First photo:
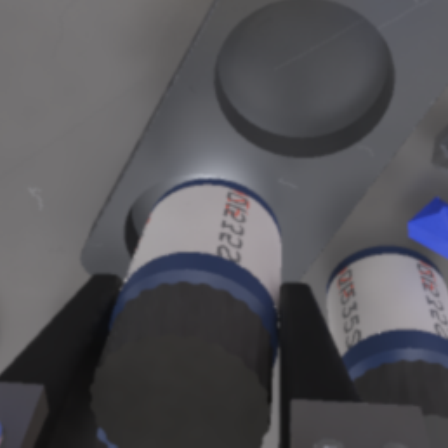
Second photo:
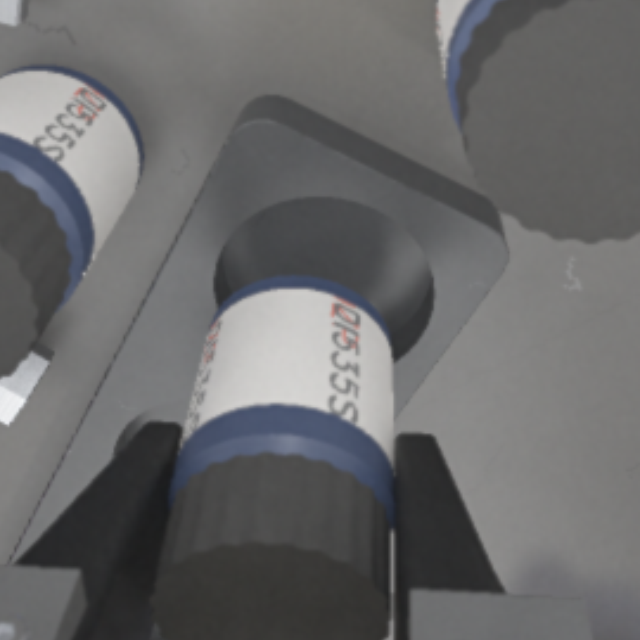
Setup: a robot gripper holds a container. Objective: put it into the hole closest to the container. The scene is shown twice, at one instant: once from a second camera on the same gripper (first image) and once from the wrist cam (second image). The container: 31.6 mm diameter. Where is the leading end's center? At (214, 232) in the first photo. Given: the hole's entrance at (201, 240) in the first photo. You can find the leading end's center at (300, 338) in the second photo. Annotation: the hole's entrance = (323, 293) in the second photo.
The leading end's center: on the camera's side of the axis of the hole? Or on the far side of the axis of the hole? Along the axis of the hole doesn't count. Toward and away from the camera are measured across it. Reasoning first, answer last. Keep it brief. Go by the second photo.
The second photo: leading end at (300, 338), hole at (323, 293)
The first photo: leading end at (214, 232), hole at (201, 240)
Let g be the gap along the axis, d the offset away from the second photo's camera, and s the offset to the right in the second photo
s ≈ -2.8 mm
In the second photo it looks 8.1 mm out along the axis: 0.59 g + 0.8 d + 0.01 s = 8.1
In the first photo it looks -2.3 mm out along the axis: 0.67 g - 0.74 d + 0.02 s = -2.3
Solving: g = 4.3 mm, d = 7.0 mm
Final answer: far side
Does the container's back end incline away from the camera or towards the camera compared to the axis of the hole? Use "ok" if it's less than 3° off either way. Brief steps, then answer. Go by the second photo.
If it were straight, the container would be seen about 40° from end-on
It's seen about 45° from end-on
Its back end leans 45 - 40 = 5° away from the camera, so its leading end points towards the camera
Final answer: away
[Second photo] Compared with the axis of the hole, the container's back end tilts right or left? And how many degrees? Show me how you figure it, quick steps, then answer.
Leading end at (300, 338)
30 mm back along its center line: (283, 493)
If it were straight, that would be at (277, 479)
The difference has a component of 7.7 px right
At about 7.09 px/mm, that's 7.7 / 7.09 = 1.1 mm
Its back end leans asin(1.1 / 30) = 2° that way, so its leading end points left
Final answer: 2° right
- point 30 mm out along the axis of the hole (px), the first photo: (184, 344)
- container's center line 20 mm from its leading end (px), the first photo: (202, 291)
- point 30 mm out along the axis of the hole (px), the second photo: (306, 421)
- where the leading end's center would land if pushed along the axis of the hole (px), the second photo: (303, 322)
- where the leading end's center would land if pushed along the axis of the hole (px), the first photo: (216, 219)
